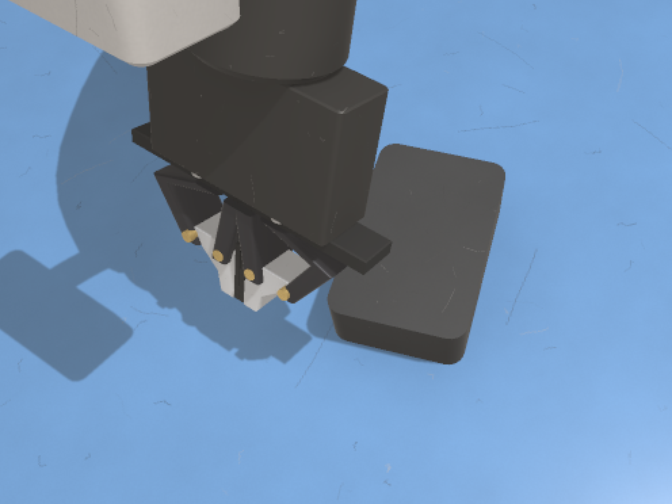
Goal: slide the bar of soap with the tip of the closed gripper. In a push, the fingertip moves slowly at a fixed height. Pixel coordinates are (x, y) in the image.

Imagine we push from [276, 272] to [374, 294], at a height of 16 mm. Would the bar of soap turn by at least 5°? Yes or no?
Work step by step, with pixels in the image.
In the image, it goes mostly right.
The center of mass is at [420, 250].
The push's line passes below the center of mass.
Pushing right, below the center of mass, turns it counterclockwise.
Answer: Yes
